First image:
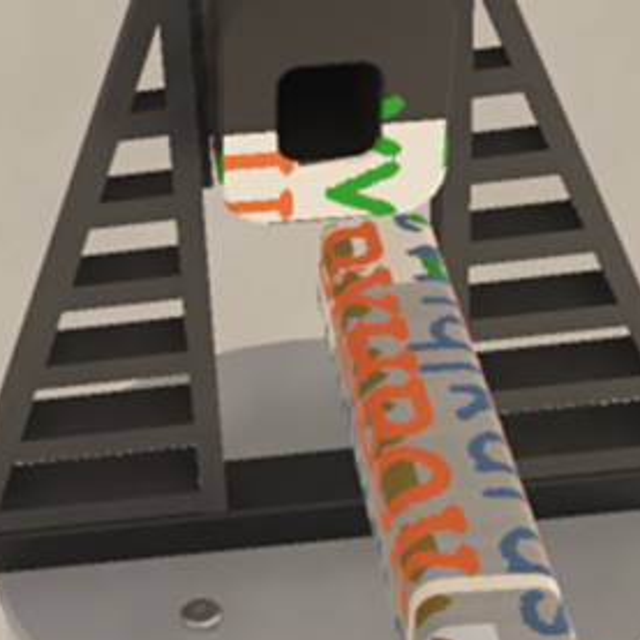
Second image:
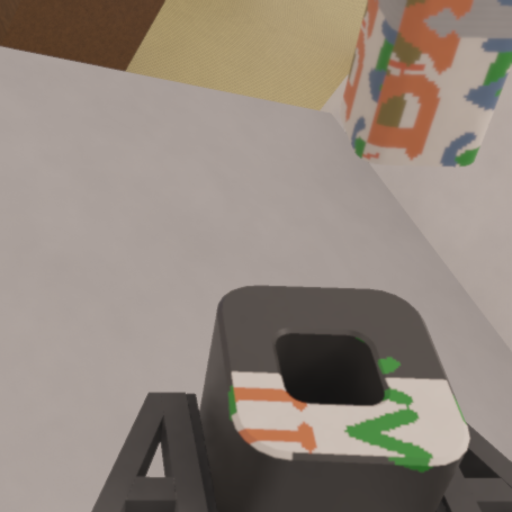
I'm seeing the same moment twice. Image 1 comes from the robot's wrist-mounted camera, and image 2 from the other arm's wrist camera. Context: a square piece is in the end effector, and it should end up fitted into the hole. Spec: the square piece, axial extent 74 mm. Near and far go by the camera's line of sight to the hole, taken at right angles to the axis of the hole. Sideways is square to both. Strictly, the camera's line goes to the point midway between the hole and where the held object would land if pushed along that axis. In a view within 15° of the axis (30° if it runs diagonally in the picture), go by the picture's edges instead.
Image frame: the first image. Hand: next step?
It's lined up and straight, so push it straight in.

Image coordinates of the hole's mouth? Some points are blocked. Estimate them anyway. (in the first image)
(328, 115)

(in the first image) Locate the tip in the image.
(373, 264)

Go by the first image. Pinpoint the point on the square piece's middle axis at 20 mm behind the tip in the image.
(413, 402)

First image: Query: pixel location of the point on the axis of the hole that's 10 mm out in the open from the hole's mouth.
(342, 164)

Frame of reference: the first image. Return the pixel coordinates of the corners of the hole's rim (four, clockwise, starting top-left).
(277, 70), (382, 62), (377, 157), (276, 165)

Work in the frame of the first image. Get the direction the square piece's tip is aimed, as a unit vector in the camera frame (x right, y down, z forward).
[0.01, -0.65, 0.76]

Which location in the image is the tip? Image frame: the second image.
(404, 134)

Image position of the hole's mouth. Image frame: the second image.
(329, 365)

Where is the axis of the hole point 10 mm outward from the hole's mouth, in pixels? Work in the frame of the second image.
(352, 291)

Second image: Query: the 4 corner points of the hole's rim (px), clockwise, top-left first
(273, 329), (367, 332), (390, 404), (288, 400)

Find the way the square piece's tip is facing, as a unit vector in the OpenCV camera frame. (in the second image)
[0.01, 0.76, 0.65]

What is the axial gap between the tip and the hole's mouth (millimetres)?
27.2

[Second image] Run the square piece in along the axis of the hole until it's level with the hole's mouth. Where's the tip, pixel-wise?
(331, 366)

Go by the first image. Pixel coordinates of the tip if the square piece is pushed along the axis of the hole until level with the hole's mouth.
(330, 116)

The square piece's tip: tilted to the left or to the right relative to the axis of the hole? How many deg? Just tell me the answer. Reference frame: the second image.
0°
